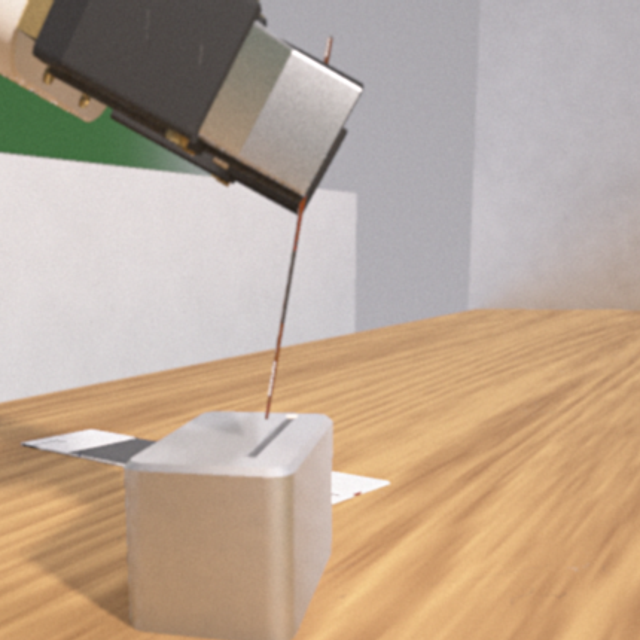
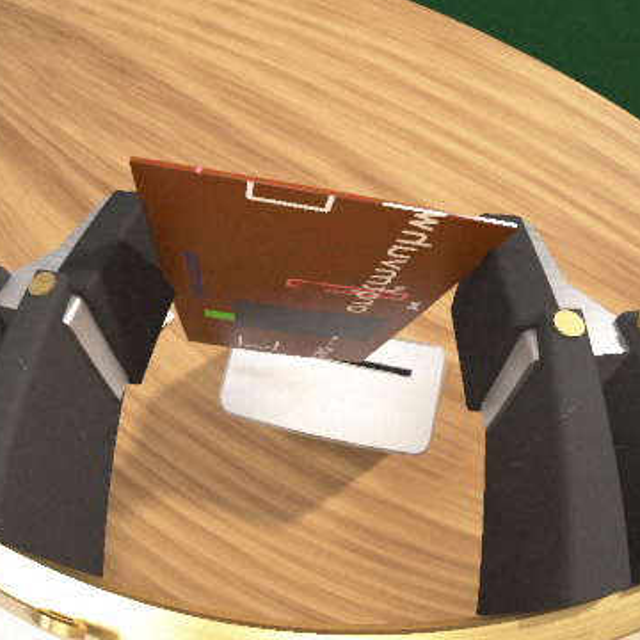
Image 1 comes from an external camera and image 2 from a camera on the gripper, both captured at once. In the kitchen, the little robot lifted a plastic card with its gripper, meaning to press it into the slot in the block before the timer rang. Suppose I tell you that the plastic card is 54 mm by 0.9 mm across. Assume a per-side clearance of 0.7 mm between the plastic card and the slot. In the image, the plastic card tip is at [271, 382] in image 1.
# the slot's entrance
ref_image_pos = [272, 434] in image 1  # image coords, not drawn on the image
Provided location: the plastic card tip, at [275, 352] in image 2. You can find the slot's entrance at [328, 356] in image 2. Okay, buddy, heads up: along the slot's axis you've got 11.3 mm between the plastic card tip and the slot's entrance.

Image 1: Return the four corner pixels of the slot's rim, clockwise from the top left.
[244, 456], [287, 415], [295, 415], [254, 456]

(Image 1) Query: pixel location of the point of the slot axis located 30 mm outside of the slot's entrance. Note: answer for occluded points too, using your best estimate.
[272, 316]

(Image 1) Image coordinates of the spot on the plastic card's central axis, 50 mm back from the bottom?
[303, 195]

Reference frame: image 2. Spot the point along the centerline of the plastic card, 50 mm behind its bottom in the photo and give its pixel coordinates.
[297, 295]

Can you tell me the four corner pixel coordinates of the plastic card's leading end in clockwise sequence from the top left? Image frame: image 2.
[193, 339], [356, 359], [356, 362], [192, 341]

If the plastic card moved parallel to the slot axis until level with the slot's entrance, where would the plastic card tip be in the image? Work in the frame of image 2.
[280, 355]

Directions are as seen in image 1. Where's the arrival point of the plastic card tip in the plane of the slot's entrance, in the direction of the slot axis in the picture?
[272, 422]

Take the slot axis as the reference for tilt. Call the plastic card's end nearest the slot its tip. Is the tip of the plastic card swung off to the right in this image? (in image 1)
No.

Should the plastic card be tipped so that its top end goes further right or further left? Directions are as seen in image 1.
left

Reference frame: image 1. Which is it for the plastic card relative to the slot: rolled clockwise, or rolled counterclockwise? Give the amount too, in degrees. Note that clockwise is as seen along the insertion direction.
counterclockwise, 9°

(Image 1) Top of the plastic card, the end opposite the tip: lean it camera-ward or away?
Away

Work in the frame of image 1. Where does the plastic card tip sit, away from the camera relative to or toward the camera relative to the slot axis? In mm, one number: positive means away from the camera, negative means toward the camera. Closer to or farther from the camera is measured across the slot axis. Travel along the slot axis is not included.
+16.0

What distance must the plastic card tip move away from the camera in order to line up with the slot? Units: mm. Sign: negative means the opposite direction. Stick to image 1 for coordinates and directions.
-16.0
